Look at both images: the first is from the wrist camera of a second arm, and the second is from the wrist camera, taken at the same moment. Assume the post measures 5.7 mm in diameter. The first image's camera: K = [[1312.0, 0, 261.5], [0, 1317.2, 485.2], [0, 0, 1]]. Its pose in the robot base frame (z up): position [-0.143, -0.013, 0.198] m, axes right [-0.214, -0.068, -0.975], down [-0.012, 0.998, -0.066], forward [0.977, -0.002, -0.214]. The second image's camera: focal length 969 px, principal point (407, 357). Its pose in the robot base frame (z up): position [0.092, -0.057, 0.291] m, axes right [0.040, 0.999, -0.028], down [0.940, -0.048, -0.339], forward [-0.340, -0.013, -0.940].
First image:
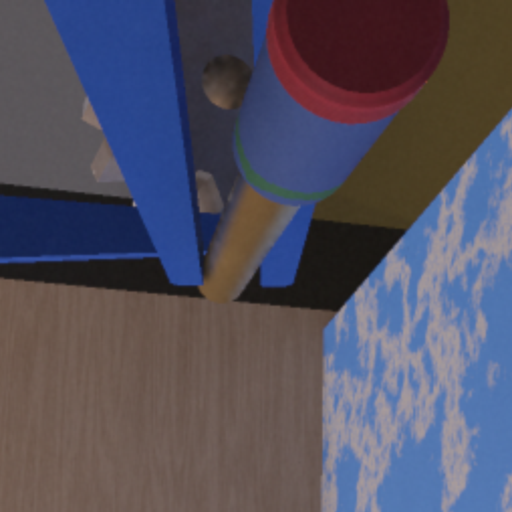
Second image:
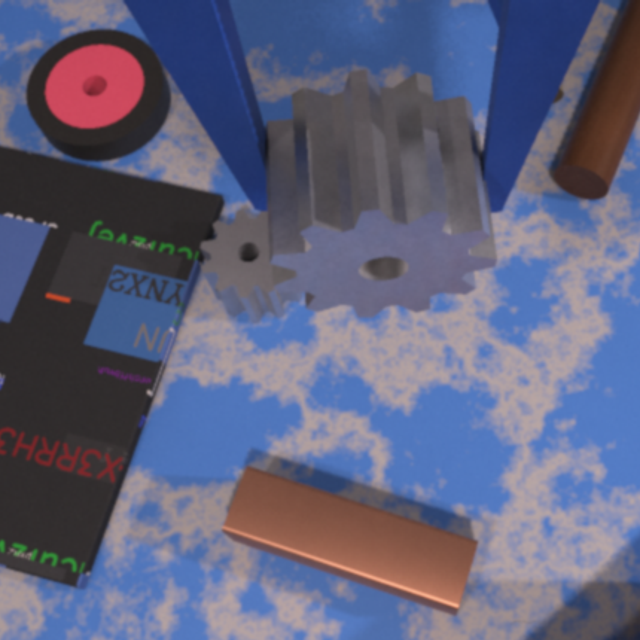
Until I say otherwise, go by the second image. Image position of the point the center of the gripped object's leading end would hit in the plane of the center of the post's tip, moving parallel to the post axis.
(370, 104)

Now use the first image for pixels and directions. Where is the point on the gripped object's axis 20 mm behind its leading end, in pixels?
(194, 130)

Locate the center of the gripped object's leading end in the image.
(228, 82)

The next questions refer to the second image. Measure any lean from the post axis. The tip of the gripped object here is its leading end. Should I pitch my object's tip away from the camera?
No.

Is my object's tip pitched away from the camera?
Yes.

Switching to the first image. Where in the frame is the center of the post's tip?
(221, 279)

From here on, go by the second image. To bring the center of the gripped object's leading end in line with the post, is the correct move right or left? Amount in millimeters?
right, 25.0 mm

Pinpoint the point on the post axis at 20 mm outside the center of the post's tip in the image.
(555, 226)

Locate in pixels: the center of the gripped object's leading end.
(371, 139)

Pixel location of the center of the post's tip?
(543, 96)

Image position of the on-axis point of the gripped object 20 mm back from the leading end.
(383, 263)

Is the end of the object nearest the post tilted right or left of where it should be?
left

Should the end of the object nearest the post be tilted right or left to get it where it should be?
right

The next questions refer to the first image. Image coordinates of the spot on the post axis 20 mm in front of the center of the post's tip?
(209, 301)

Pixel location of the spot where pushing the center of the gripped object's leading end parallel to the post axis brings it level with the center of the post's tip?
(232, 67)

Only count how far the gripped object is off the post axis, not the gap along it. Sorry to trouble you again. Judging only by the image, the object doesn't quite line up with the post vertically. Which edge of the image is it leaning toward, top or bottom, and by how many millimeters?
Top, 25.0 mm

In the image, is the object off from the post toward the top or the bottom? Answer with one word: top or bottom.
top

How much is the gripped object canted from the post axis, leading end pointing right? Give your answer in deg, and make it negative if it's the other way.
9

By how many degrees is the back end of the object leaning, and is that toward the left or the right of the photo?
9°, toward the left.
